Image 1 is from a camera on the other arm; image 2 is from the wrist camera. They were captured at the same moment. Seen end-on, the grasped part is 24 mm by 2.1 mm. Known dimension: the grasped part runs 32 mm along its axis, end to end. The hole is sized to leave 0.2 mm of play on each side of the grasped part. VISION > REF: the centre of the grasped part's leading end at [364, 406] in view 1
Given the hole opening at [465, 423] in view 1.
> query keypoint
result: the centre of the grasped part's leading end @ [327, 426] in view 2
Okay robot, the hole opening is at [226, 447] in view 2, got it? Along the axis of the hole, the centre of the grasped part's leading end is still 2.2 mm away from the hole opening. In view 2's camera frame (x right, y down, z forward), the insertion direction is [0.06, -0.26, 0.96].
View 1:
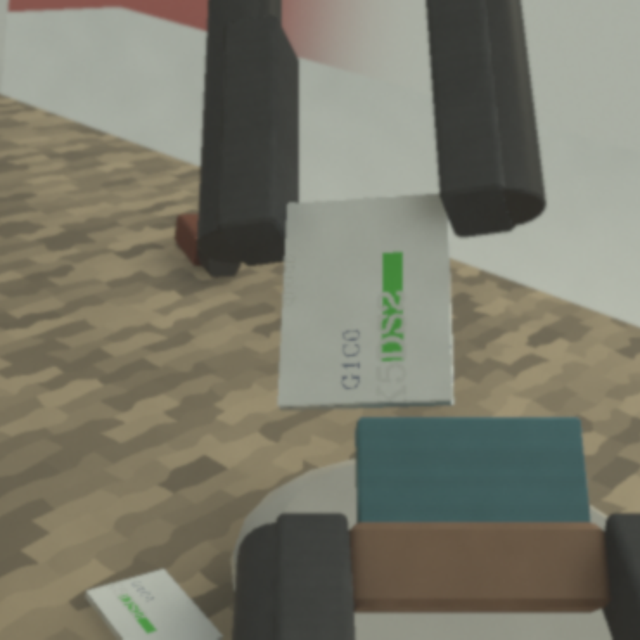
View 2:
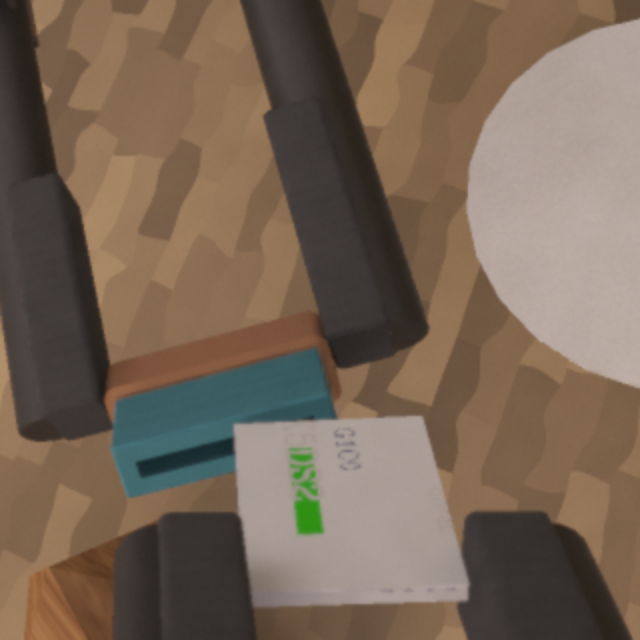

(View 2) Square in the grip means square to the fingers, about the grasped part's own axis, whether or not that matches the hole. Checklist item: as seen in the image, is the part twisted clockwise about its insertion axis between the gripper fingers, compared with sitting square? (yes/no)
No
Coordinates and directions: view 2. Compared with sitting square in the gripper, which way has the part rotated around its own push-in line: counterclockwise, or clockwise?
It has rotated counterclockwise, by 4 degrees.
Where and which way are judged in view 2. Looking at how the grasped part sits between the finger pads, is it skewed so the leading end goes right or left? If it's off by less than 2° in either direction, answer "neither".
right
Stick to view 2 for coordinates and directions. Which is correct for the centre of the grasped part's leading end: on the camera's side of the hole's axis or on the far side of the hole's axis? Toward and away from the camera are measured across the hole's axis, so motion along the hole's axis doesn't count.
camera's side
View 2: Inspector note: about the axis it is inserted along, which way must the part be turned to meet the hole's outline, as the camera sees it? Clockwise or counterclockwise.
counterclockwise
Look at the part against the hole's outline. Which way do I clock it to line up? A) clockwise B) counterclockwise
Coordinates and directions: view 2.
B
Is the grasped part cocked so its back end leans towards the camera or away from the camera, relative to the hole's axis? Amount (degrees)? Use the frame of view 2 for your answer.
6° away
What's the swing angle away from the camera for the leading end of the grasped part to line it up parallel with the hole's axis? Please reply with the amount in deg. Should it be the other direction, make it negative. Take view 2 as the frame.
6
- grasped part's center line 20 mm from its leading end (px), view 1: [366, 273]
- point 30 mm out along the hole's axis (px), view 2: [236, 582]
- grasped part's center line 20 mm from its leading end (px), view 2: [344, 525]
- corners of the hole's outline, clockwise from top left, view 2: [135, 462], [313, 416], [318, 433], [140, 478]
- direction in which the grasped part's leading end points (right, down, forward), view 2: [0.07, -0.36, 0.93]
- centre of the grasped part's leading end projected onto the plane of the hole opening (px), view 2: [325, 417]
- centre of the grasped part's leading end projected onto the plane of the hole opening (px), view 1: [365, 422]
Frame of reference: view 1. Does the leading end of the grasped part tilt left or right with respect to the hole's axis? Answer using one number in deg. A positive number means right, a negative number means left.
-2
